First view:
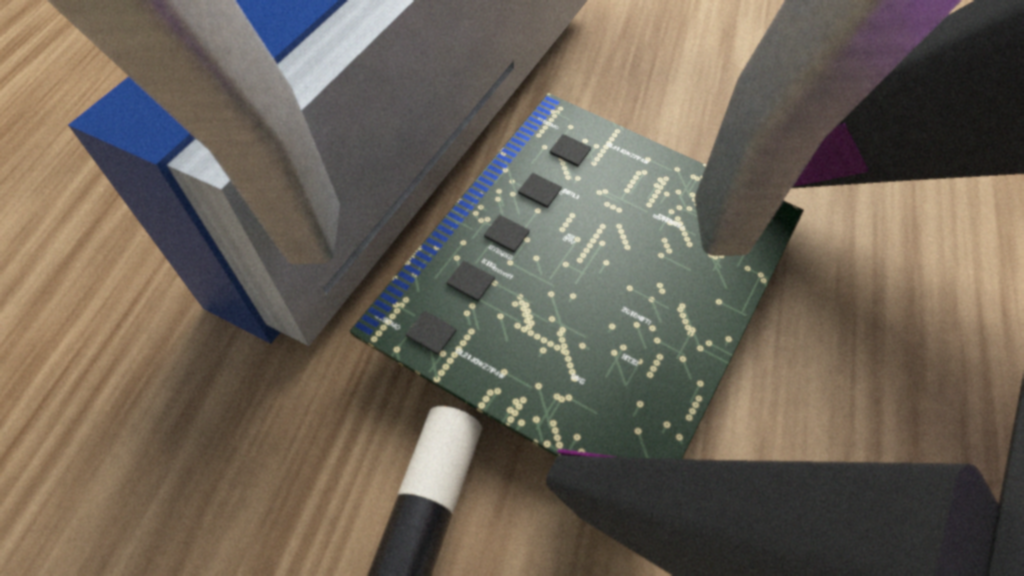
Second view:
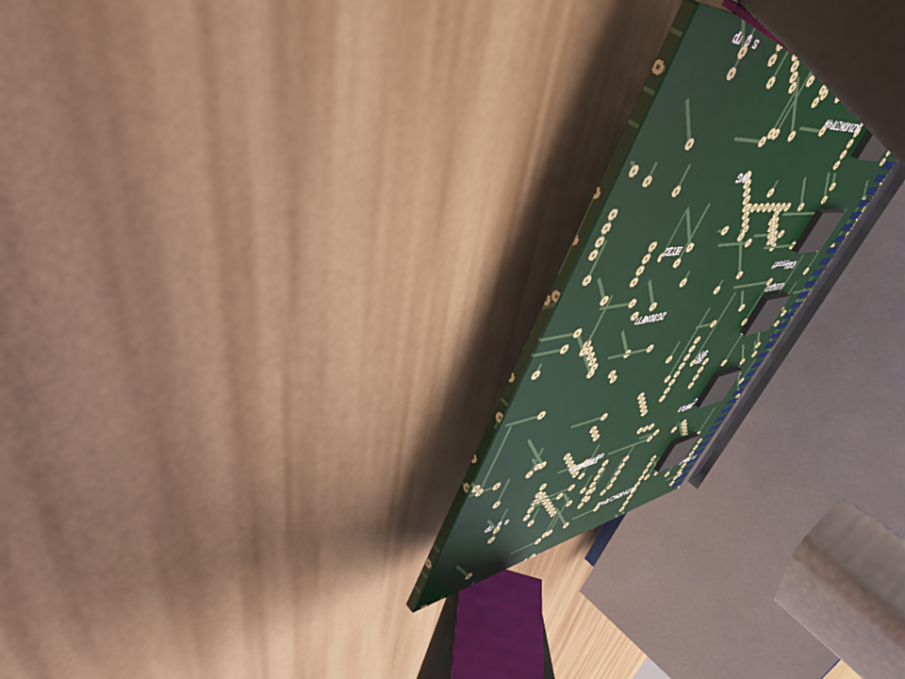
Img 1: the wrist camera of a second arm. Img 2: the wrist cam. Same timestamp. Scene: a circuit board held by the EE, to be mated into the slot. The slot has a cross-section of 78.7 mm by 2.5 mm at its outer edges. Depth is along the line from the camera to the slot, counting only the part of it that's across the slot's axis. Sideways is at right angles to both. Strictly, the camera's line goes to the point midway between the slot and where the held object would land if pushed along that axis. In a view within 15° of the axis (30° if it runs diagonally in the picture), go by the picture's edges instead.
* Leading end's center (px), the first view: [459, 200]
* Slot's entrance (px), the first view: [429, 165]
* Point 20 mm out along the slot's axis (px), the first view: [506, 194]
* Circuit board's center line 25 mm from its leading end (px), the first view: [559, 251]
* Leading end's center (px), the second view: [788, 315]
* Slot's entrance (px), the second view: [794, 330]
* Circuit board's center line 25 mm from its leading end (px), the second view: [710, 333]
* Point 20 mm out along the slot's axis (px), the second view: [749, 356]
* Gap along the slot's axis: 12 mm
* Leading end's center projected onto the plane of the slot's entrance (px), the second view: [812, 302]
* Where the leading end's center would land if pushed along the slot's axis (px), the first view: [415, 182]
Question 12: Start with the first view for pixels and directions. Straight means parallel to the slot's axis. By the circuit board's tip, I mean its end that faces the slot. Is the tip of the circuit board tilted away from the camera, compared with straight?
No
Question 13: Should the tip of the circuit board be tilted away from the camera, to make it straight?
Yes
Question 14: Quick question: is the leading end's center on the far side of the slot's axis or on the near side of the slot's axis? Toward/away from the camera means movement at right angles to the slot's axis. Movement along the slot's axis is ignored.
Near side
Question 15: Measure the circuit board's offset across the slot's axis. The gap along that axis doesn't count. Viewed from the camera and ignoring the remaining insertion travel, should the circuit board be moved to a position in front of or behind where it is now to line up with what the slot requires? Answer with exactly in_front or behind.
behind
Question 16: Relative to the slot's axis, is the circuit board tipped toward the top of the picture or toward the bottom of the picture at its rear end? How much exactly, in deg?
Down, 5.3°
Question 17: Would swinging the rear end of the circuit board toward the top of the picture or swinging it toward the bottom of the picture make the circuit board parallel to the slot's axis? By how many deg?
Up, 5.3°
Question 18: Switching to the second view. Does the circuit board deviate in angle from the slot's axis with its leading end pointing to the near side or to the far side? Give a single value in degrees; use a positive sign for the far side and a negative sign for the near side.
-1.0
